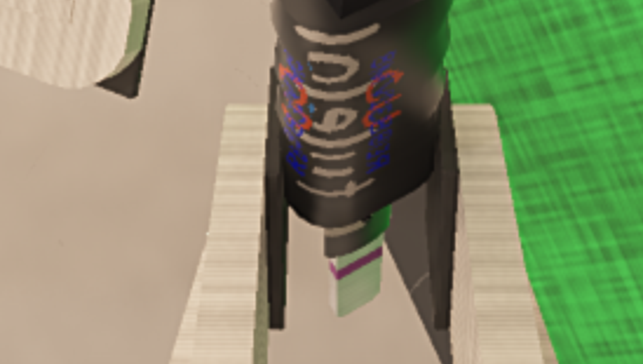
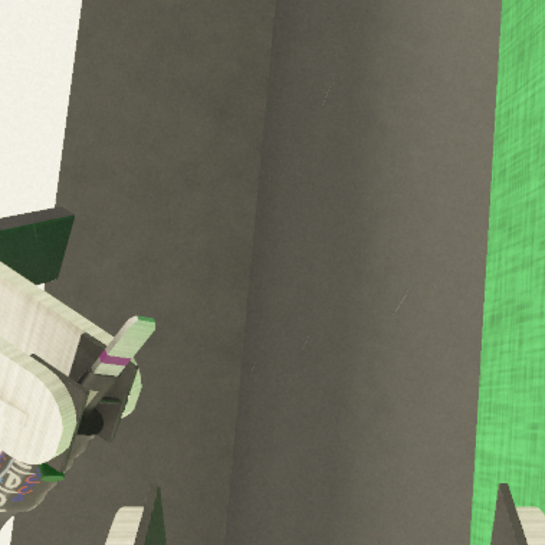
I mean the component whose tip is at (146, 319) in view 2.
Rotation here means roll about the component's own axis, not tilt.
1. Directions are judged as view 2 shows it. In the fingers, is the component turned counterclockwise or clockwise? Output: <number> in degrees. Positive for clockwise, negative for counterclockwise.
30
